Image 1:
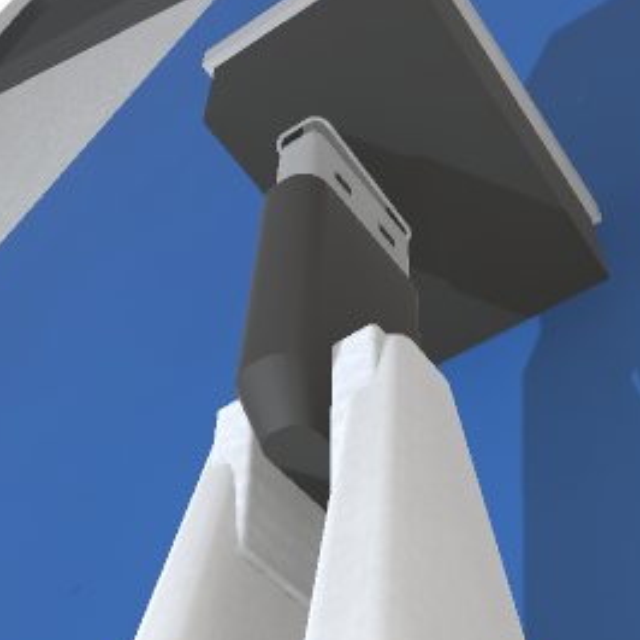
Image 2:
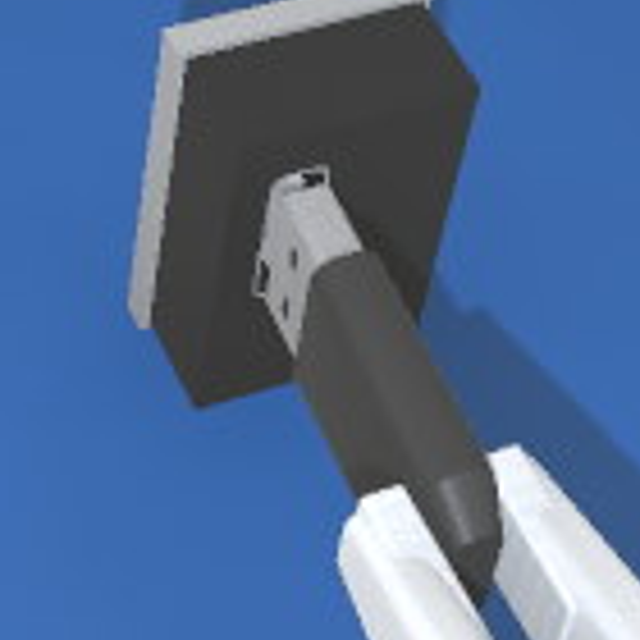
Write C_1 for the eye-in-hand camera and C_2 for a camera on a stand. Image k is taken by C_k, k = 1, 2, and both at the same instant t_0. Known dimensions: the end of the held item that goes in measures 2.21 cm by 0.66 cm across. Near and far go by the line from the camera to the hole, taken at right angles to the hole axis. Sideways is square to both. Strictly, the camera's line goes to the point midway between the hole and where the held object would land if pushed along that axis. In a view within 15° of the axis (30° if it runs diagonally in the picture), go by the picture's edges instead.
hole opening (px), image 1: [345, 191]
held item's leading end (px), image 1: [346, 198]
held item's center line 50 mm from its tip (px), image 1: [330, 480]
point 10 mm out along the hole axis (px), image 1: [345, 232]
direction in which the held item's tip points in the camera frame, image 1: [0.02, -0.65, 0.76]
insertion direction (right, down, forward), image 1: [-0.01, -0.62, 0.78]
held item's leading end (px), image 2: [296, 243]
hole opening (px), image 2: [290, 232]
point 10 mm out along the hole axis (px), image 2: [324, 292]
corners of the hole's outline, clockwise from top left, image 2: [276, 180], [327, 167], [303, 282], [255, 295]
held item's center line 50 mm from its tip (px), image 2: [469, 577]
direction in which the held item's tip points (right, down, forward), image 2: [-0.35, -0.69, 0.64]
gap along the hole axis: 2 mm
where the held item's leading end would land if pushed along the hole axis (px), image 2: [290, 233]
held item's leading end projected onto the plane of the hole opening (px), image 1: [346, 191]
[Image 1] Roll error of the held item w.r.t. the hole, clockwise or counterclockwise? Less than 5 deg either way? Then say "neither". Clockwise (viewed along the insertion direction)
neither
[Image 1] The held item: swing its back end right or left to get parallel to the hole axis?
right
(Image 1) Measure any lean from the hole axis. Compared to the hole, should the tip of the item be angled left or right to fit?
Left.
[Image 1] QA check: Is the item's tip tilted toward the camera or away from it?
The tip is tilted 2° toward the camera.
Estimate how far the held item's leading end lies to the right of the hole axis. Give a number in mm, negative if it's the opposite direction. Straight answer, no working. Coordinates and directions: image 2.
0
